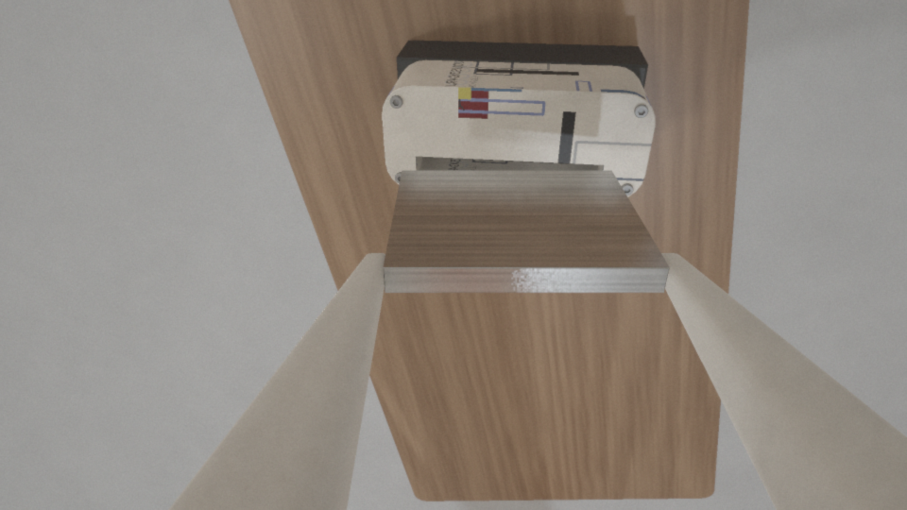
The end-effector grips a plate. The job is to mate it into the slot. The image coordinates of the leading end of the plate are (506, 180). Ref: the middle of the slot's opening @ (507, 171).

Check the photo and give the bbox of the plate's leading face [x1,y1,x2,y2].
[401, 170, 611, 190]
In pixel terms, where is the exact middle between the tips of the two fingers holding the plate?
(521, 260)
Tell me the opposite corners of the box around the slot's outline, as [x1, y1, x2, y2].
[415, 156, 604, 186]
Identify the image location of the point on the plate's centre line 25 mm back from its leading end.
(513, 217)
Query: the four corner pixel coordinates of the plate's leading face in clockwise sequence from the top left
(401, 170), (611, 170), (608, 190), (402, 190)
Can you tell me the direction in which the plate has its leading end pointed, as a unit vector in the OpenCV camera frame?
[0.00, -0.51, 0.86]
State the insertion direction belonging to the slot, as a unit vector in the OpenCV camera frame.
[0.12, -0.56, 0.82]
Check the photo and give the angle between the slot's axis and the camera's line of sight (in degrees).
26
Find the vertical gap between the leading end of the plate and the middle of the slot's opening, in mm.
24
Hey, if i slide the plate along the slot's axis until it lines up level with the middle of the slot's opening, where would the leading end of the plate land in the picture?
(509, 148)
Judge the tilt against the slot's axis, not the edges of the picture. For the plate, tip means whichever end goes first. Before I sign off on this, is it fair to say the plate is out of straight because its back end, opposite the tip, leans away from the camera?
No
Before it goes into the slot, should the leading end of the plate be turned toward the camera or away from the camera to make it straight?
toward
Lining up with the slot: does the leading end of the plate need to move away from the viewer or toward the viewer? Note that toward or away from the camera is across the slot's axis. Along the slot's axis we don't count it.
away
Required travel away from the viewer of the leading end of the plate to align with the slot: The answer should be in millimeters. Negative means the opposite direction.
9
